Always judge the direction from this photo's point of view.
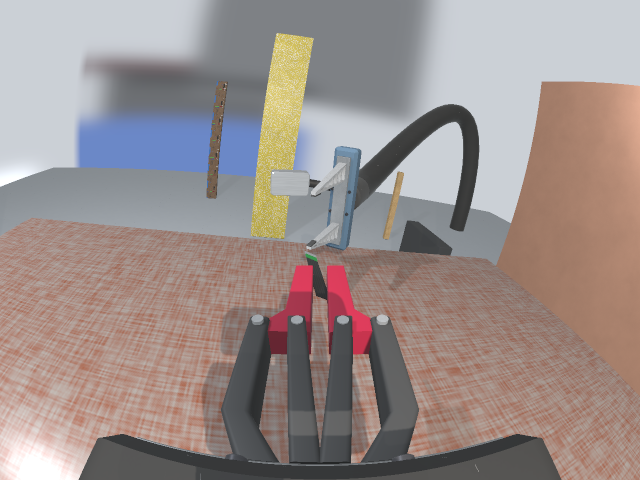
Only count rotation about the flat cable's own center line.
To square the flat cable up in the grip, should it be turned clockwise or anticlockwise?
anticlockwise
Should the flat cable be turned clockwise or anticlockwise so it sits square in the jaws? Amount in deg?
anticlockwise, 27°
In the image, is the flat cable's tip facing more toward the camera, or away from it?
away
